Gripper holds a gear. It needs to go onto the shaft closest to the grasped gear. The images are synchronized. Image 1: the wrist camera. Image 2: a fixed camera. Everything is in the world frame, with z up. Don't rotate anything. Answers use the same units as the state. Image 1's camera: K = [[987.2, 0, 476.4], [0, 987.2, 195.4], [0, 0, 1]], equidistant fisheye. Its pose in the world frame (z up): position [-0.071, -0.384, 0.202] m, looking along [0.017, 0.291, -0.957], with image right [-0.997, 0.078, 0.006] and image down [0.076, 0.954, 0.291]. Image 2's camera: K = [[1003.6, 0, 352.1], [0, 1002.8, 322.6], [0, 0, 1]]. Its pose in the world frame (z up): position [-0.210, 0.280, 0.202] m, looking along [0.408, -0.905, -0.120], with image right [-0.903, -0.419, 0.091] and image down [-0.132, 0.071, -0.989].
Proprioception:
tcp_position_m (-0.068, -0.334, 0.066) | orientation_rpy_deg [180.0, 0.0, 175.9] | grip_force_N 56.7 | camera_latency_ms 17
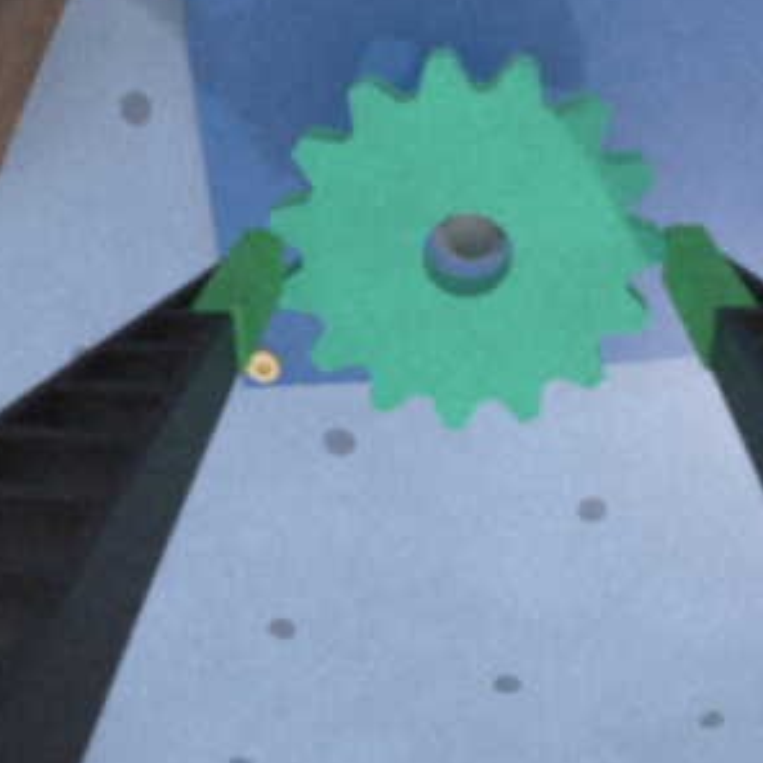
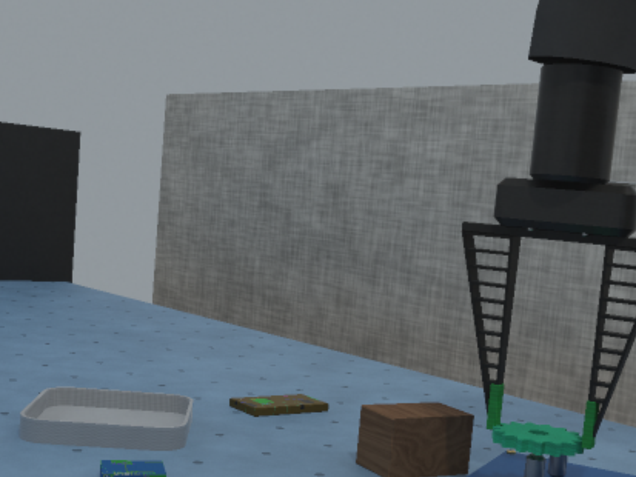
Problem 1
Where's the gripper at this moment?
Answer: (-0.068, -0.334, 0.066)
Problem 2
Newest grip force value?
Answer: 56.7 N
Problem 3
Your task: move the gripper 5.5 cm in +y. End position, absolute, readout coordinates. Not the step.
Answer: (-0.068, -0.279, 0.066)
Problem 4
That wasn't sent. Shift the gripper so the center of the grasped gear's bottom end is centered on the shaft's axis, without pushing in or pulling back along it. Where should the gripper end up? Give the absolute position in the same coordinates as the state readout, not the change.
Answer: (-0.068, -0.332, 0.066)
